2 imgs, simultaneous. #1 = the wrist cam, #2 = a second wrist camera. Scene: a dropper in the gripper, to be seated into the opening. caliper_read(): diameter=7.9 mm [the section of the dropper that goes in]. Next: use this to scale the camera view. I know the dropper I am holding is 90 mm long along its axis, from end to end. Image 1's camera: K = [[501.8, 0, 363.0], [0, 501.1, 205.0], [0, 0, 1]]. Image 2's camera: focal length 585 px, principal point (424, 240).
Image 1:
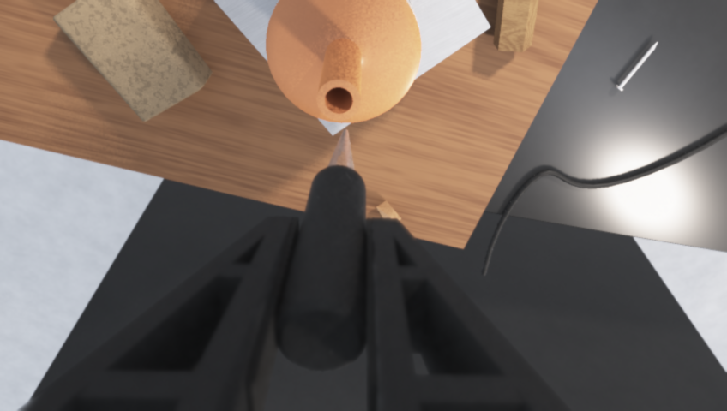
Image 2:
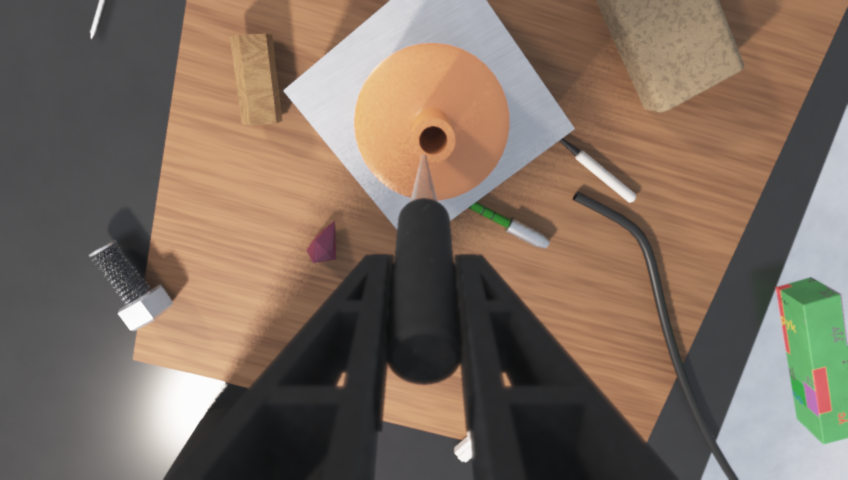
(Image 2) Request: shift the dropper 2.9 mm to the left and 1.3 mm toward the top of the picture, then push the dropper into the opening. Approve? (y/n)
No. That move goes the wrong way. Swing the dropper's rear end 11° toward the top of the picture, pivoting on its tip. Shift the dropper 2.9 mm to the right and 1.3 mm toward the top of the picture. Then guide it straight in.
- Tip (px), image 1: (345, 131)
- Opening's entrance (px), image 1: (338, 100)
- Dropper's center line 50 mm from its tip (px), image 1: (336, 205)
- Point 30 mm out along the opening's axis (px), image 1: (334, 144)
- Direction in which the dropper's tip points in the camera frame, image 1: [0.00, -0.42, 0.91]
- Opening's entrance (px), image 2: (433, 140)
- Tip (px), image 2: (424, 156)
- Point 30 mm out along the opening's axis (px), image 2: (434, 154)
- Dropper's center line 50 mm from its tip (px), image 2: (424, 236)
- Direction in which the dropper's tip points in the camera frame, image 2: [0.00, -0.47, 0.89]
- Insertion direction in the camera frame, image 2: [0.00, -0.29, 0.96]
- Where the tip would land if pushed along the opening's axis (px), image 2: (424, 144)
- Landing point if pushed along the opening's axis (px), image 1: (347, 97)
